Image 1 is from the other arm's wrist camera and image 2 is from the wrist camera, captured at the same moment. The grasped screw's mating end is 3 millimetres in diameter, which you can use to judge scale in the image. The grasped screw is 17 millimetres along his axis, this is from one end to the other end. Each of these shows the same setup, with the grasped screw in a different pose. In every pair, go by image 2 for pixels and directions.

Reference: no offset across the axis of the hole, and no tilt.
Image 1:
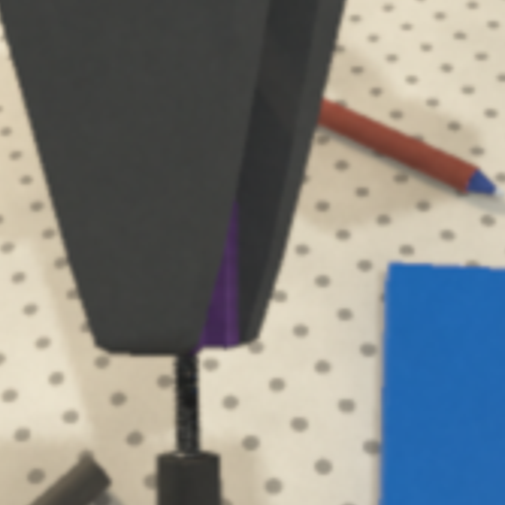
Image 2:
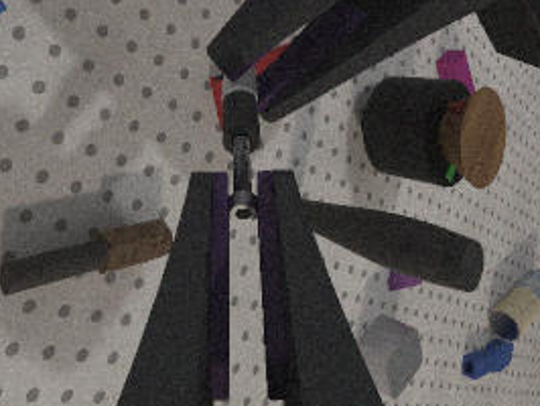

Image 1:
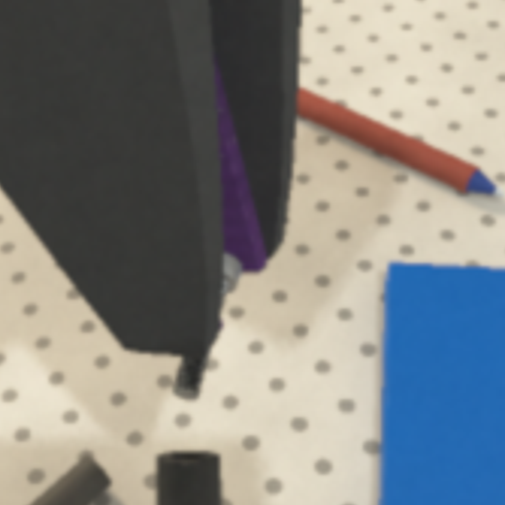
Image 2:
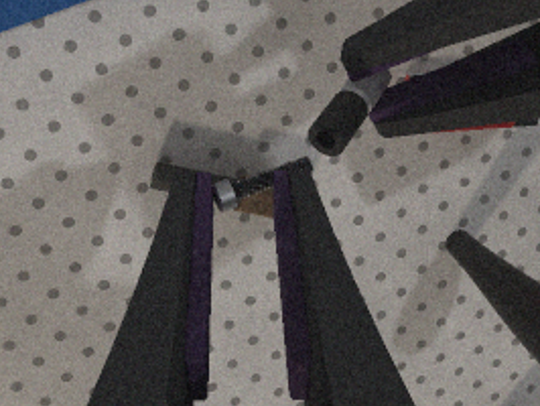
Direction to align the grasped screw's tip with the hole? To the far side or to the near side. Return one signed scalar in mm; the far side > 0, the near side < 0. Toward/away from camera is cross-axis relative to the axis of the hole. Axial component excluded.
0.0
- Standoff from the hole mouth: 6.5 mm

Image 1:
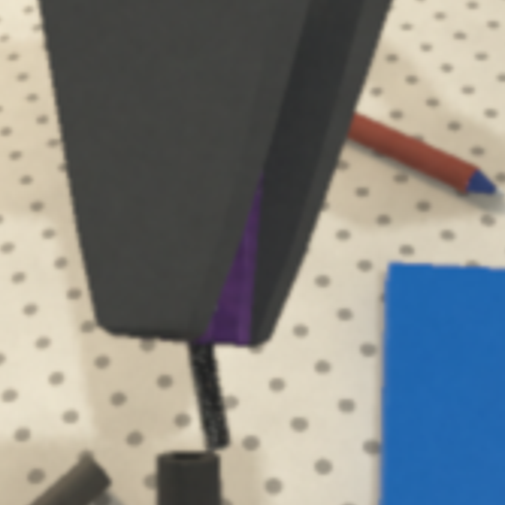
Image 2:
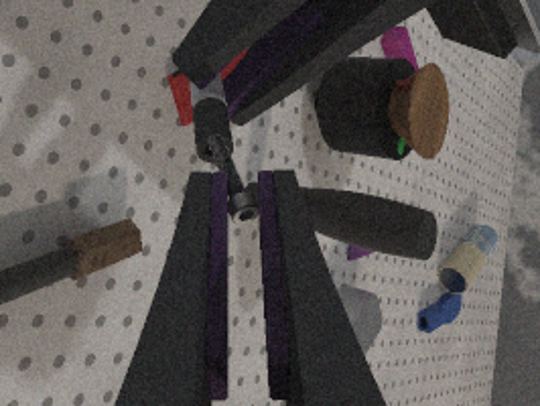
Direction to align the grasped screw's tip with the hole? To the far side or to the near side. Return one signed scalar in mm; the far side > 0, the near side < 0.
3.7
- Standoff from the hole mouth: 1.4 mm
